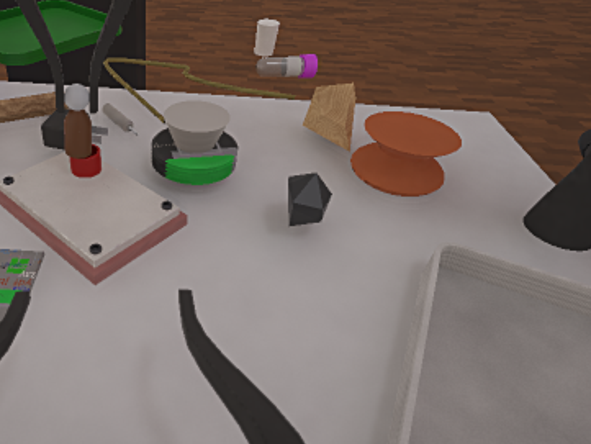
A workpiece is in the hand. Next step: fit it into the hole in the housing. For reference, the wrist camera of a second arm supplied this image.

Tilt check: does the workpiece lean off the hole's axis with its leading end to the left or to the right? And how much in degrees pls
Left, 4°

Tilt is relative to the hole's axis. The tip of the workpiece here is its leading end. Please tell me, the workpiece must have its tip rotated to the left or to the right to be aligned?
To the right.

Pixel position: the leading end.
(78, 152)

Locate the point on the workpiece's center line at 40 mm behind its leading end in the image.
(76, 90)

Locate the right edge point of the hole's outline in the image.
(97, 149)

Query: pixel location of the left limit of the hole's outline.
(71, 151)

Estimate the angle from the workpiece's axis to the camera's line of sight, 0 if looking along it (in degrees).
60°

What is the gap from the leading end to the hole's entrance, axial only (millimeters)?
0.7 mm

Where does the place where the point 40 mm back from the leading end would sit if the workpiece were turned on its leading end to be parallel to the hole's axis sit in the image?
(71, 91)

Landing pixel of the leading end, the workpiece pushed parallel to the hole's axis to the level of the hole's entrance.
(78, 153)

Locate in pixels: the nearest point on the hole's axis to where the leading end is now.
(84, 149)
